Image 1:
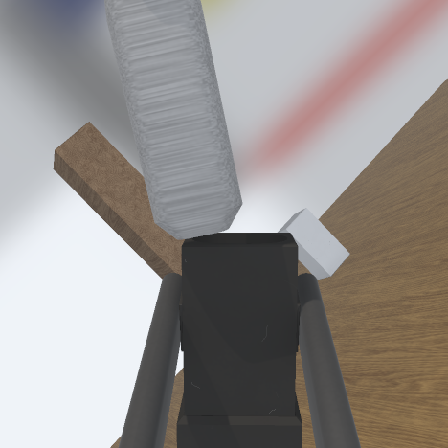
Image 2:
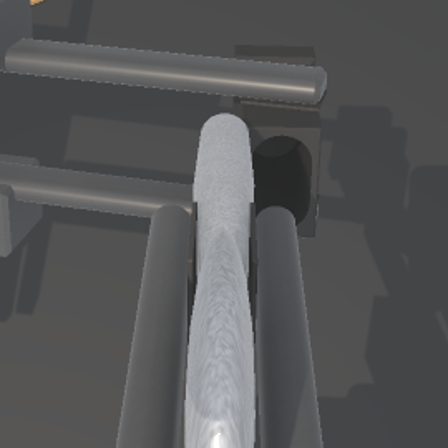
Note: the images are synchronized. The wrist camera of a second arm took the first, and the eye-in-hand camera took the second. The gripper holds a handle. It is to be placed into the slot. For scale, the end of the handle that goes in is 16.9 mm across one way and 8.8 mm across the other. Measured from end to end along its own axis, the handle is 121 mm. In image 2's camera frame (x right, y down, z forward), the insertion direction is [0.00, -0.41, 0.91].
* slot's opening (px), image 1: [239, 238]
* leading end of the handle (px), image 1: [202, 233]
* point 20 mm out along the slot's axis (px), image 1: [239, 139]
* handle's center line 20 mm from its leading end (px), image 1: [179, 127]
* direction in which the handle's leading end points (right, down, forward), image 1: [0.21, 0.96, 0.19]
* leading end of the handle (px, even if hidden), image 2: [224, 155]
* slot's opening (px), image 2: [280, 184]
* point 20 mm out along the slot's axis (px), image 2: [285, 234]
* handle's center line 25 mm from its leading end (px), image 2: [223, 187]
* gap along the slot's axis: 3 mm
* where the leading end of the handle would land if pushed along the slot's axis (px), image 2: [224, 149]
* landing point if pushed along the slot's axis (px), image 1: [203, 248]

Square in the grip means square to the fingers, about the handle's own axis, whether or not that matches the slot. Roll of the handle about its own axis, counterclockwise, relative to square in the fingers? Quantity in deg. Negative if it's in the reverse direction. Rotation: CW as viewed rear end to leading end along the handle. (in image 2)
0.0

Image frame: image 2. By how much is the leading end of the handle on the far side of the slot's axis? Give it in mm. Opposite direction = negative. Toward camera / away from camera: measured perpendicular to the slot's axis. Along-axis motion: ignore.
-8

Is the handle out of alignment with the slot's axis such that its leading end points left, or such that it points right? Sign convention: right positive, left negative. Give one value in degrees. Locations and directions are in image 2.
-0.8

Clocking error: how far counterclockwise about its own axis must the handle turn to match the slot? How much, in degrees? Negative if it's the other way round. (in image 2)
-0.5

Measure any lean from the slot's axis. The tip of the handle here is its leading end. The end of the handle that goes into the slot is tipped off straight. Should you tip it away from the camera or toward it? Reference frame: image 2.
toward

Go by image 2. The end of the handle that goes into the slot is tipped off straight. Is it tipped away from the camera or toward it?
away

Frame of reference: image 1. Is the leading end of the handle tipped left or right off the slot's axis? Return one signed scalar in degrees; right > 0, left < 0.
11.7
